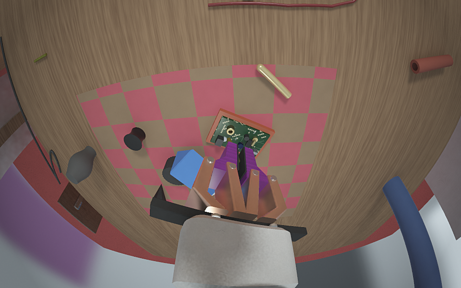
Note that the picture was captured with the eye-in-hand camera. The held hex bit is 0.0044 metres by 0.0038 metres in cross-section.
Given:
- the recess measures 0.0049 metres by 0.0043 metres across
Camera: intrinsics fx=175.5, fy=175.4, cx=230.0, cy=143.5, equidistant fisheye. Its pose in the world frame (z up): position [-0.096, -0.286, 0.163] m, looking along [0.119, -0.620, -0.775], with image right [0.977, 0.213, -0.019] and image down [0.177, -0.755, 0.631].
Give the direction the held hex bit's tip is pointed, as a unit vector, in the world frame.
[-0.16, -0.23, -0.96]

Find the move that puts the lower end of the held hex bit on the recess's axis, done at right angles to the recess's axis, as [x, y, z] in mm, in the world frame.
[1.1, 2.3, 0.0]

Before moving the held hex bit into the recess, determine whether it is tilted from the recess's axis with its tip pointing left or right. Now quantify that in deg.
Unclear from this view: probably between 45° left and 3° right. I'd look again from closer, or from another side.

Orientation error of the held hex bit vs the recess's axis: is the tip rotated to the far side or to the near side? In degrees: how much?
Can't tell exactly from this view: somewhere between 15° to the near side and 44° to the far side. I'd look again from closer, or from another side.

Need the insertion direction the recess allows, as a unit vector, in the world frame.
[0.00, 0.00, -1.00]

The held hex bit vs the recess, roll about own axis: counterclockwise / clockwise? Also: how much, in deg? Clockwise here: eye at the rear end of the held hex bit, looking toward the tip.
Hard to tell from this view: somewhere between 39° clockwise and 27° counterclockwise. A closer look or another angle would help.
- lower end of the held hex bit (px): (228, 139)
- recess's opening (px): (230, 131)
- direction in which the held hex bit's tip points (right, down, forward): [-0.19, -0.46, 0.87]
